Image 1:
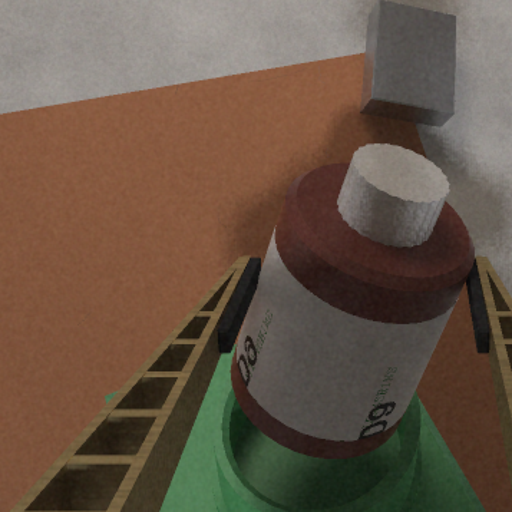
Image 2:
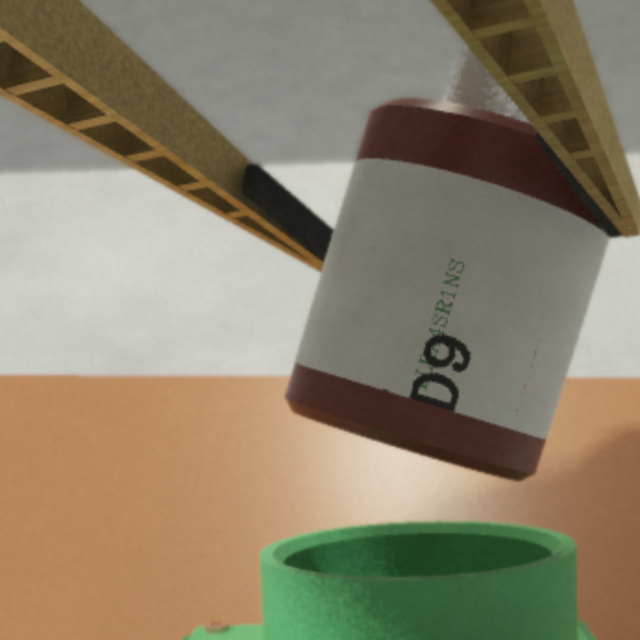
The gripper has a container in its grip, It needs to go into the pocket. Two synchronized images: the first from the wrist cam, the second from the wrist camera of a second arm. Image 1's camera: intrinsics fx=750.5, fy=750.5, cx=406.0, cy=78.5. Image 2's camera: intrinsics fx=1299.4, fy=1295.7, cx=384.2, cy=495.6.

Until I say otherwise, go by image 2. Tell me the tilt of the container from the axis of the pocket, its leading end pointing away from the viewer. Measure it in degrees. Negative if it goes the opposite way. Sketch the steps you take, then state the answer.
If it were straight, the container would be seen about 84° from end-on
It's seen about 88° from end-on
Its back end leans 88 - 84 = 4° away from the viewer, so its leading end points toward the viewer
=> -4

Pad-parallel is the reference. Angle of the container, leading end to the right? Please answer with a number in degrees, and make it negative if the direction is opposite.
-19

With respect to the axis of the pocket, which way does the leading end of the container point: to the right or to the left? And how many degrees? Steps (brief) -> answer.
Leading end at (406, 446)
50 mm back along its center line: (492, 167)
If it were straight, that would be at (396, 151)
The difference has a component of 96.1 px to the right
At about 5.9 px/mm, that's 96.1 / 5.9 = 16.3 mm
Its back end leans asin(16.3 / 50) = 19° that way, so its leading end points to the left
=> left, 19°

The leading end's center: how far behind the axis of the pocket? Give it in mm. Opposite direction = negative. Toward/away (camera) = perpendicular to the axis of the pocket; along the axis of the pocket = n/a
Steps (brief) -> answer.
Image 2: leading end at (406, 446), pocket at (417, 546)
Image 1: leading end at (317, 385), pocket at (318, 414)
Let g be the gap along the axis, d the offset away from image 2's camera, and s the offset to the right in image 2
s ≈ -1.3 mm
In image 2 it looks 17.6 mm out along the axis: 0.98 g + 0.18 d = 17.6
In image 1 it looks 6.9 mm out along the axis: 0.5 g + 0.8 d + 0.34 s = 6.9
Solving: g = 18.4 mm, d = -2.3 mm
=> -2.3

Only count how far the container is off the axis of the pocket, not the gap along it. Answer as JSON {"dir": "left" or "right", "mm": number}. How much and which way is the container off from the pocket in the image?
{"dir": "left", "mm": 1.3}

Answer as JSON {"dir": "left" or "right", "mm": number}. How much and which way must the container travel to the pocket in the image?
{"dir": "right", "mm": 1.3}
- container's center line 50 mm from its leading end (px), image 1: (378, 229)
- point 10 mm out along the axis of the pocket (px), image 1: (318, 394)
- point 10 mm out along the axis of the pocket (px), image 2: (415, 491)
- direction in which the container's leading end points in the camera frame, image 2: [-0.29, 0.95, 0.08]
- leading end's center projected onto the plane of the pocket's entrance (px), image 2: (410, 549)
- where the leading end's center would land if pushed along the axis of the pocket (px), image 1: (317, 423)
